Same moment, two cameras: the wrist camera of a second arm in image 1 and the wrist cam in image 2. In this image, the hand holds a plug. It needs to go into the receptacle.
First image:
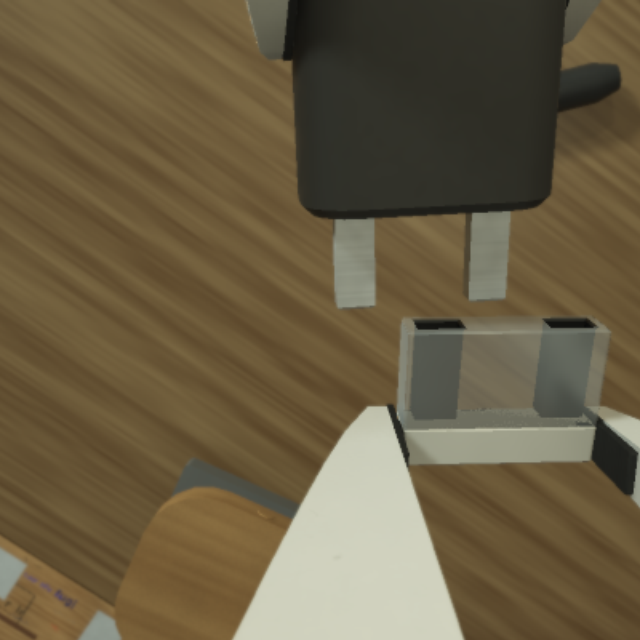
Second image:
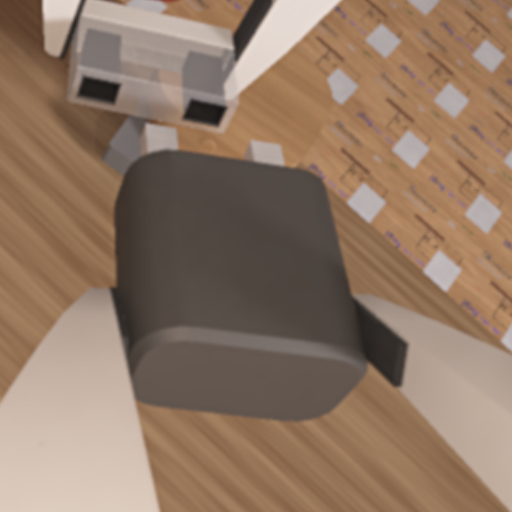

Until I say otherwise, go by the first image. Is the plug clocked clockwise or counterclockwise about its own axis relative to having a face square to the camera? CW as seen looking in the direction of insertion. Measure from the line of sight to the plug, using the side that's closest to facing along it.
counterclockwise
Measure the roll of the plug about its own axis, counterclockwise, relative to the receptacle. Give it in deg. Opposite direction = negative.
+1
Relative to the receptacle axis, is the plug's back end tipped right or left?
left
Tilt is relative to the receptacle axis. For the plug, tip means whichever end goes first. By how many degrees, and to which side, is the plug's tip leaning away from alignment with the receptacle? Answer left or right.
2 degrees, right
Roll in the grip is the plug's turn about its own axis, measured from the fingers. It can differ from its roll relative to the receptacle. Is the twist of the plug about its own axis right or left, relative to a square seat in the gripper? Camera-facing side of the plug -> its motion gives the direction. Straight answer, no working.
left
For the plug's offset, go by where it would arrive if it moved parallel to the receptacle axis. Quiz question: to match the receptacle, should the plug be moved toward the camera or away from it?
Toward it
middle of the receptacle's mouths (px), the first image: [504, 323]
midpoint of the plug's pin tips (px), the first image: [419, 302]
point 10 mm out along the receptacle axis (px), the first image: [510, 263]
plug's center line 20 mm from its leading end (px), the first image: [421, 179]
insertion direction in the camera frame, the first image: [-0.01, 0.91, 0.41]
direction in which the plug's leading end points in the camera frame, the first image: [0.04, 0.91, 0.42]
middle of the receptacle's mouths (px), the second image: [152, 102]
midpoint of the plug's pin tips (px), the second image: [210, 140]
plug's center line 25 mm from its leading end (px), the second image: [222, 231]
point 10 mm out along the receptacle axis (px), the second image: [152, 135]
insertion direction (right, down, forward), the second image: [0.07, -0.80, 0.60]
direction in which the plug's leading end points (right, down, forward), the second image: [0.02, -0.80, 0.60]
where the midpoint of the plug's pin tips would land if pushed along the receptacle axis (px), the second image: [209, 131]
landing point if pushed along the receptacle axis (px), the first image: [418, 316]
